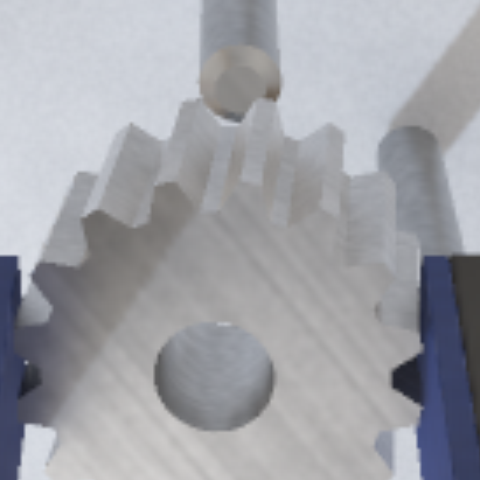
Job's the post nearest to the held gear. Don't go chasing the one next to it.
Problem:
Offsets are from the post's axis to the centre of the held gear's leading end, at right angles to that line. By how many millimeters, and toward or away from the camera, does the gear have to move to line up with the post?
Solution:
0.7 mm away from the camera.
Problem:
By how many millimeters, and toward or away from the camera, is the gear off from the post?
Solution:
0.7 mm toward the camera.
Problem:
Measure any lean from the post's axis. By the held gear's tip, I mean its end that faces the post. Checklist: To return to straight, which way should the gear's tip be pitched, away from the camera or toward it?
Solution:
The tip should be pitched 5° toward the camera.
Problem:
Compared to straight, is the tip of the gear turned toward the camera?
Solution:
No
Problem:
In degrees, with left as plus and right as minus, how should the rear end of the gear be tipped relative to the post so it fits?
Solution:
-4°
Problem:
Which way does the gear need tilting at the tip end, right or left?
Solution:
Left
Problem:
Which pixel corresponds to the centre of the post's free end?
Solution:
(240, 89)
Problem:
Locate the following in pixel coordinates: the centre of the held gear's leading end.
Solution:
(234, 276)
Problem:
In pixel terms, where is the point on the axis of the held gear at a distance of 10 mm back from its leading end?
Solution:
(221, 339)
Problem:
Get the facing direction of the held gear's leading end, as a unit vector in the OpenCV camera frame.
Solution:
[0.07, -0.43, 0.90]
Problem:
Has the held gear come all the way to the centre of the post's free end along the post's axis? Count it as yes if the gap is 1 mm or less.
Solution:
No
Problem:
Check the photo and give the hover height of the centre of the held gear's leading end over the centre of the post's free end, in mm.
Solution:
32.8
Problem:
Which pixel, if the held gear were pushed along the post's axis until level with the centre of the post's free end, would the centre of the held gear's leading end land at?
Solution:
(232, 81)
